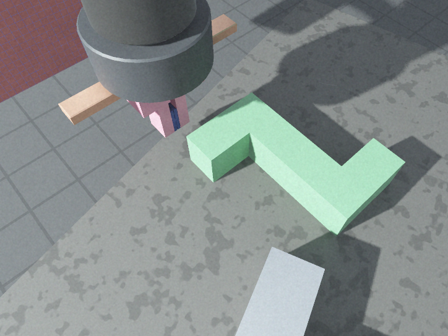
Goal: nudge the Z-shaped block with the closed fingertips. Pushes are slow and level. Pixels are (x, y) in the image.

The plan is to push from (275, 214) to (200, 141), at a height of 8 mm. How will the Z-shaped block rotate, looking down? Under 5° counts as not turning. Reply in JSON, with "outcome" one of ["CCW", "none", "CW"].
{"outcome": "CW"}
